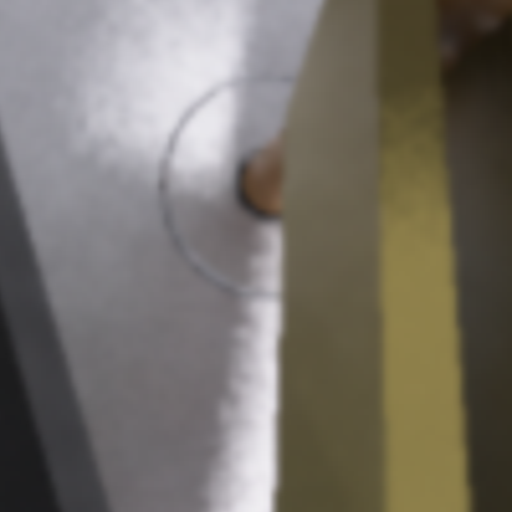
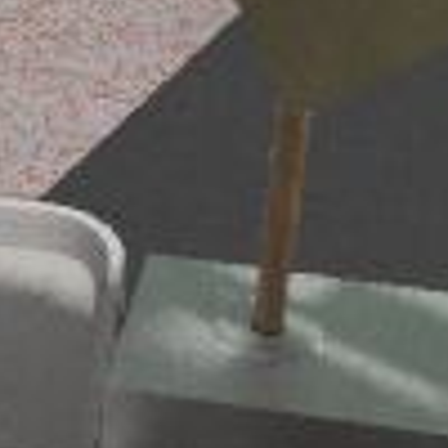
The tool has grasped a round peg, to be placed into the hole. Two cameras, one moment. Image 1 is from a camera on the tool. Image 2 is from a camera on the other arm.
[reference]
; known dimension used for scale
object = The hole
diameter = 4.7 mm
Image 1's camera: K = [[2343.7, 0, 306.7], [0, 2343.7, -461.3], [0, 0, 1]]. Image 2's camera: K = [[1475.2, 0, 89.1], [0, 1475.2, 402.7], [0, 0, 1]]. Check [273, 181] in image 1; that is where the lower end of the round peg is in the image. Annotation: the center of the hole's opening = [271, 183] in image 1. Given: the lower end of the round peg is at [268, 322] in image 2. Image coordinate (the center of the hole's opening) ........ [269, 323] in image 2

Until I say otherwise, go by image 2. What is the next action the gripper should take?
It's lined up and straight, so slide it straight in.
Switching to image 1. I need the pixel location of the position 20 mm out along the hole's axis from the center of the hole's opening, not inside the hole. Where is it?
[326, 129]
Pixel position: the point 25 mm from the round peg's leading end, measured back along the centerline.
[345, 111]
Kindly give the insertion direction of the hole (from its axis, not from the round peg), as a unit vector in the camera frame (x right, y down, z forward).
[-0.20, 0.42, 0.89]
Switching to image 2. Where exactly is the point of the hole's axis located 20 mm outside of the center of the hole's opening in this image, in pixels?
[283, 202]
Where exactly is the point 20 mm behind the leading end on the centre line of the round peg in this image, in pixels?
[283, 201]
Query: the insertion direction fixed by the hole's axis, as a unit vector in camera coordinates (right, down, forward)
[-0.02, 0.78, 0.62]
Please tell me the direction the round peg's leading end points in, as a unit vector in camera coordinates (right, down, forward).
[-0.02, 0.78, 0.62]
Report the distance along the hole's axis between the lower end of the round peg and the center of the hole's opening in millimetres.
0 mm
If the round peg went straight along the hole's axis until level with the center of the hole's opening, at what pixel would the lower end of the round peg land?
[268, 323]
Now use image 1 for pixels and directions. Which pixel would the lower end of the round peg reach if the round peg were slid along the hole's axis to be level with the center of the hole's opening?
[272, 181]
